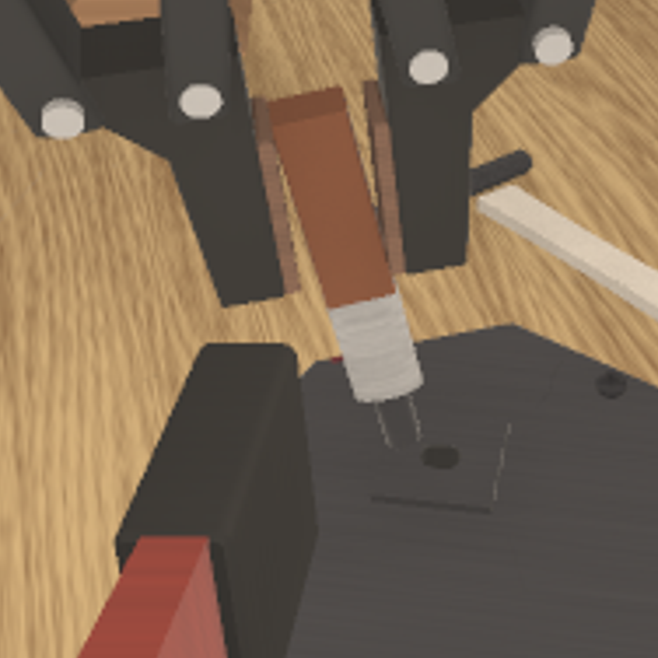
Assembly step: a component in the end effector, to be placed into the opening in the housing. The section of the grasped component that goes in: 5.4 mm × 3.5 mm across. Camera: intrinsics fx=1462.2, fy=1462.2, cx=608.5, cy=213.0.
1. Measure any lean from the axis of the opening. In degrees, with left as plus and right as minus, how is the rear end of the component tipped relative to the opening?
+6°
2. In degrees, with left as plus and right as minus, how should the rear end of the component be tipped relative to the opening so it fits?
-6°
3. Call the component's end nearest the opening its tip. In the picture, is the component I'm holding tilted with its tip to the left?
No
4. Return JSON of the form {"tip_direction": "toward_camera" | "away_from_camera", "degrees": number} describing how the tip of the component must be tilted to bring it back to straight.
{"tip_direction": "away_from_camera", "degrees": 2}
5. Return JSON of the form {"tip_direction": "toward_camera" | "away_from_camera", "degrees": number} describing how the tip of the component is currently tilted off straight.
{"tip_direction": "toward_camera", "degrees": 2}
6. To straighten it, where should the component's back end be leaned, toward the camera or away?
It should be leaned toward the camera.
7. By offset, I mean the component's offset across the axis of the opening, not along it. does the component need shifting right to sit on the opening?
yes
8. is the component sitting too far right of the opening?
no
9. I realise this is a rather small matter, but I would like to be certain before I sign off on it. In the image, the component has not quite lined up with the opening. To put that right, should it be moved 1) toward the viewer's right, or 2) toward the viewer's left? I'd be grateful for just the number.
1
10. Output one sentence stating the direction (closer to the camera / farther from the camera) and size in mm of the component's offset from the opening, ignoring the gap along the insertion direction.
The component is 1.0 mm farther from the camera.
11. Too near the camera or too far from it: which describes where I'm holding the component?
Too far from it.
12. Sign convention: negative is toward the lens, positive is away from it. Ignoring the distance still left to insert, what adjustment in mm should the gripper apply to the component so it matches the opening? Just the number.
-1.0
